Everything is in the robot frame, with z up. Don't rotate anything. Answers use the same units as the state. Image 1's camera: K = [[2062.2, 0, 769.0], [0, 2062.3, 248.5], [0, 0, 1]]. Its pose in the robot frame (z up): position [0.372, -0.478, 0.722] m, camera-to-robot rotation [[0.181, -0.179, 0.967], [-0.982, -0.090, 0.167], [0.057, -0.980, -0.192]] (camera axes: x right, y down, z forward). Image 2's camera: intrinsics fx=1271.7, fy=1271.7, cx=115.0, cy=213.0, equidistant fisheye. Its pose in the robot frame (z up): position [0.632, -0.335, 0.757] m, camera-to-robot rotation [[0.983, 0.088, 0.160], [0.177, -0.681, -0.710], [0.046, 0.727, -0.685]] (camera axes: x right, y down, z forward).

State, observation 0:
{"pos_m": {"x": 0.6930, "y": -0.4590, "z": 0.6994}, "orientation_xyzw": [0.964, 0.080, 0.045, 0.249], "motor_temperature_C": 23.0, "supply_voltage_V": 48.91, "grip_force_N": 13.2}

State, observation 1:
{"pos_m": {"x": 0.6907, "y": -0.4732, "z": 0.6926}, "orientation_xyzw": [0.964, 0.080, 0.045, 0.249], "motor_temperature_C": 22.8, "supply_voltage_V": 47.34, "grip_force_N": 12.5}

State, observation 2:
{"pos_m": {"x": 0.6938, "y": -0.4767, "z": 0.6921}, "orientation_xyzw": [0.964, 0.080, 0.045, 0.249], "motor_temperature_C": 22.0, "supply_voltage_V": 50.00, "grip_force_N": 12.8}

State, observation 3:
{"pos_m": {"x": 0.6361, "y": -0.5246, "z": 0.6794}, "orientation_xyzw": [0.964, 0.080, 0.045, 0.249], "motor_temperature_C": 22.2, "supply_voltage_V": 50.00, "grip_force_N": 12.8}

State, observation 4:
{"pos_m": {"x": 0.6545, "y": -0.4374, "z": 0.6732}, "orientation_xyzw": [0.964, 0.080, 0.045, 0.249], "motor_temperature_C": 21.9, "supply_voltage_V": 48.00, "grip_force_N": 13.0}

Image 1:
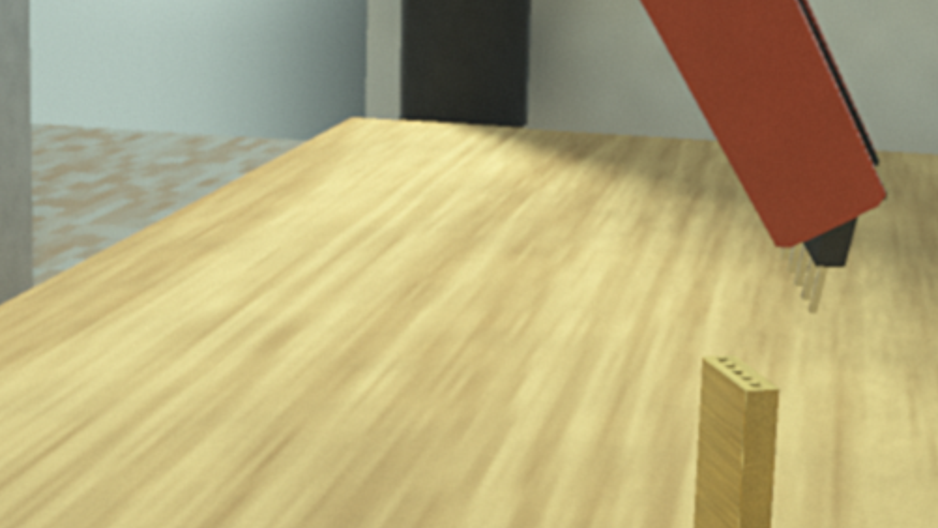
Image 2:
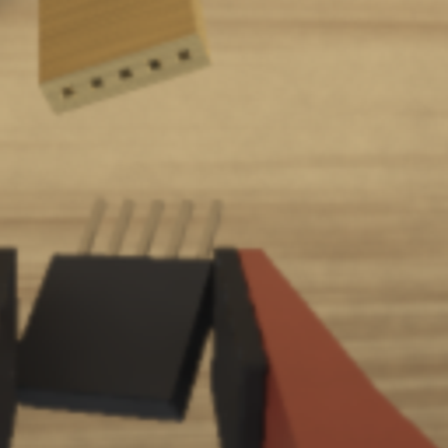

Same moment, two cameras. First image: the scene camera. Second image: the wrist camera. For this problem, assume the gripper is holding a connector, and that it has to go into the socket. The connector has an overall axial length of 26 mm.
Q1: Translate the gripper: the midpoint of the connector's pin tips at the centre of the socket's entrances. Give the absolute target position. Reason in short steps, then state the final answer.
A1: Now at {"x": 0.6545, "y": -0.4374, "z": 0.6732}
Move by {"x": -0.0045, "y": 0.0069, "z": -0.0127}
x: 0.6545 - 0.0045 = 0.6500
y: -0.4374 + 0.0069 = -0.4305
z: 0.6732 - 0.0127 = 0.6605
=> {"x": 0.6500, "y": -0.4305, "z": 0.6605}
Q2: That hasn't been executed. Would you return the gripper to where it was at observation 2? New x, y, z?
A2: {"x": 0.6938, "y": -0.4767, "z": 0.6921}
